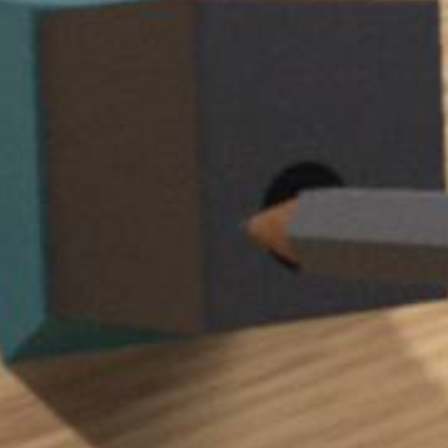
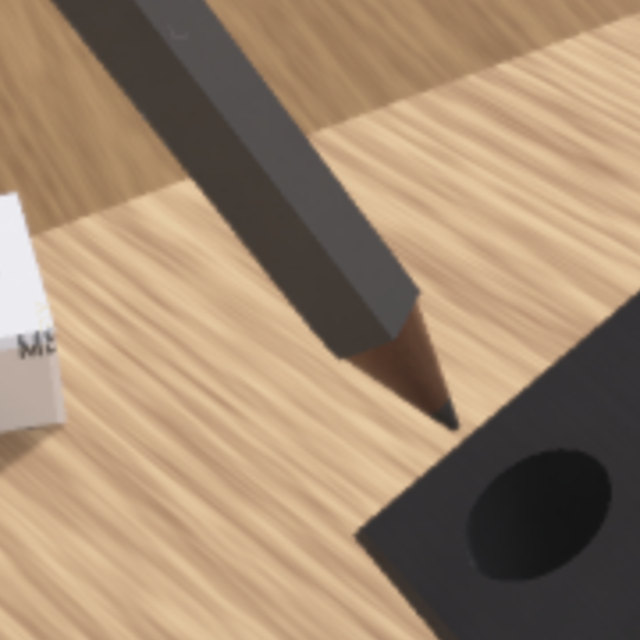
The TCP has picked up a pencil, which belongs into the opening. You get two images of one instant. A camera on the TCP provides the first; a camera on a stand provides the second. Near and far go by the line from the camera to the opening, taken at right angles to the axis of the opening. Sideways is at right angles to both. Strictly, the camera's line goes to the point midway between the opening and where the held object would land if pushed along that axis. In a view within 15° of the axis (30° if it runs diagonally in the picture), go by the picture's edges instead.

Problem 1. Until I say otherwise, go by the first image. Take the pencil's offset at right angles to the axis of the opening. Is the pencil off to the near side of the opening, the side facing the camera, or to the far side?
near
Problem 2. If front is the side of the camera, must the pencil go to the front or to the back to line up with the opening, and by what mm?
To the back, 9.9 mm.
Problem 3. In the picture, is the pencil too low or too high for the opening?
It's too low in the picture.
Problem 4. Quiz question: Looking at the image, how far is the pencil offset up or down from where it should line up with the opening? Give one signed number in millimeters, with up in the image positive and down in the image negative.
-1.3 mm
